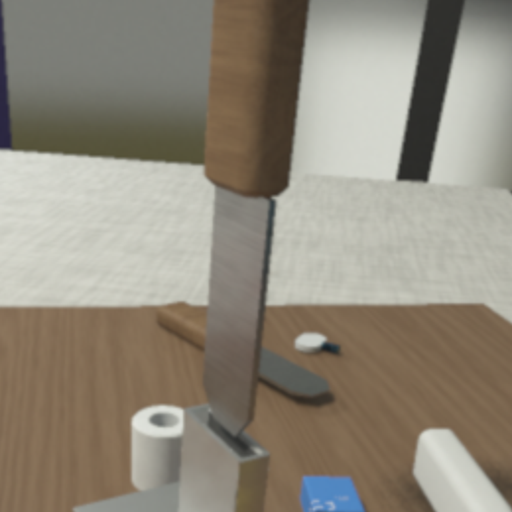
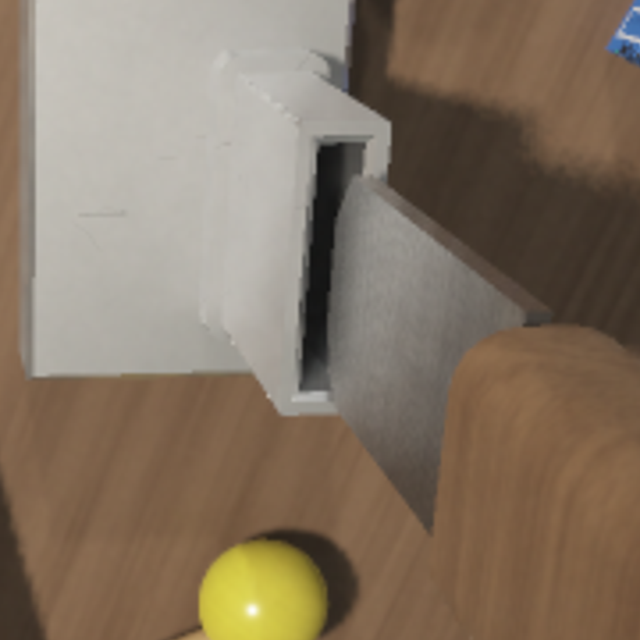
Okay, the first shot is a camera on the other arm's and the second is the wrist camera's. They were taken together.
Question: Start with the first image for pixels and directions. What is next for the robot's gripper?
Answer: It's lined up and straight, so slide it straight in.

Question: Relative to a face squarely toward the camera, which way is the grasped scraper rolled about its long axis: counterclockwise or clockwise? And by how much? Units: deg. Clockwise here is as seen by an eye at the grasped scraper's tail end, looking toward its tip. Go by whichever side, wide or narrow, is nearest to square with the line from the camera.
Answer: counterclockwise, 33 degrees

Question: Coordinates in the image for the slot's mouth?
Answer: (224, 430)

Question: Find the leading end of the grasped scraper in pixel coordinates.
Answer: (225, 426)

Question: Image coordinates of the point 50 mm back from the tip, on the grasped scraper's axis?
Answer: (239, 247)

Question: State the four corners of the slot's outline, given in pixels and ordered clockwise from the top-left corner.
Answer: (193, 410), (209, 407), (258, 452), (242, 456)

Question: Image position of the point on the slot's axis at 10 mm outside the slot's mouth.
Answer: (227, 398)

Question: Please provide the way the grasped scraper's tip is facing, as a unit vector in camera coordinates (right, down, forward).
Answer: [-0.04, 0.88, 0.48]

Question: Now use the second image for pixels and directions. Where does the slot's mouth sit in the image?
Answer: (333, 273)

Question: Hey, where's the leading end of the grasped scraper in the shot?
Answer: (335, 275)

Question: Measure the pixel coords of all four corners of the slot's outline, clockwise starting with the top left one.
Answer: (319, 144), (367, 143), (345, 393), (300, 394)

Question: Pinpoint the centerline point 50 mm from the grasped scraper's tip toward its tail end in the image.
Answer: (466, 412)

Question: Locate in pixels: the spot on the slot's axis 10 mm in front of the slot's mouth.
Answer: (354, 295)

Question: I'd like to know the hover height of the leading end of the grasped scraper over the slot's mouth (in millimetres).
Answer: 1 mm

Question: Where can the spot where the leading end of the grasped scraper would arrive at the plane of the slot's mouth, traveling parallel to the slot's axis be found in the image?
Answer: (333, 273)

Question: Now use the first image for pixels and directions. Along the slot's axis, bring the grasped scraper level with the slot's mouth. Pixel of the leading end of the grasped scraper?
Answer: (224, 430)
